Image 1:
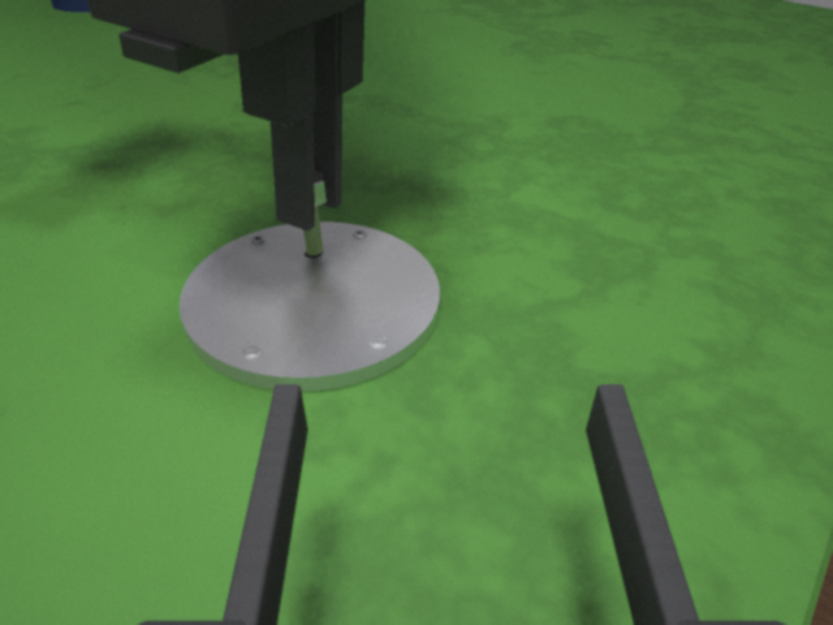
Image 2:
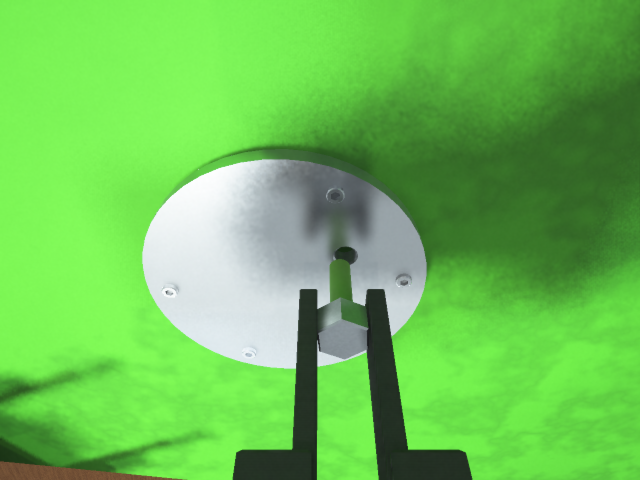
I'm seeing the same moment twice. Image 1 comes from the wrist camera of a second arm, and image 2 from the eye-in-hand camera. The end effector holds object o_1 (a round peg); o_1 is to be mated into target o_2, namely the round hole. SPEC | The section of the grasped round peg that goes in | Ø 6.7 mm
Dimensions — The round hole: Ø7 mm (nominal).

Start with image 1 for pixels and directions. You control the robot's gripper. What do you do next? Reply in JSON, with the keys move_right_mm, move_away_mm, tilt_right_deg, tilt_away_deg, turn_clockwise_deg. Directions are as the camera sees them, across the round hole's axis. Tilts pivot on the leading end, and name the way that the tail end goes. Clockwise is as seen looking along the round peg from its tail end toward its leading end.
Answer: {"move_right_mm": -0.8, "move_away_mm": 2.9, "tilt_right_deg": 3, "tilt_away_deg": -2, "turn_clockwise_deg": 0}
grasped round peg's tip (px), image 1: (314, 250)
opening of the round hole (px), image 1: (313, 252)
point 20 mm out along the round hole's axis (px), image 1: (309, 208)
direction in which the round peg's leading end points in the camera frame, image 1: [0.02, 0.79, 0.61]
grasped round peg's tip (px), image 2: (339, 267)
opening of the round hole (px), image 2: (345, 256)
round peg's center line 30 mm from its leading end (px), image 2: (343, 337)
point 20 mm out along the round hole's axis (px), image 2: (348, 301)
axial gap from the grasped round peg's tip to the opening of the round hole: 2.8 mm
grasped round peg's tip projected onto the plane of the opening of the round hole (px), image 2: (339, 261)
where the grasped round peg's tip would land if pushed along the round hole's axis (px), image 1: (315, 256)
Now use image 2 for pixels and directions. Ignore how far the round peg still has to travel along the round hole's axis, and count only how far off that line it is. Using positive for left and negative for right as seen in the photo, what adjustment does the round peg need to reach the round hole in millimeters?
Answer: -2.0 mm
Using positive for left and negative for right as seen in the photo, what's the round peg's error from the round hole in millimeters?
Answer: +2.0 mm
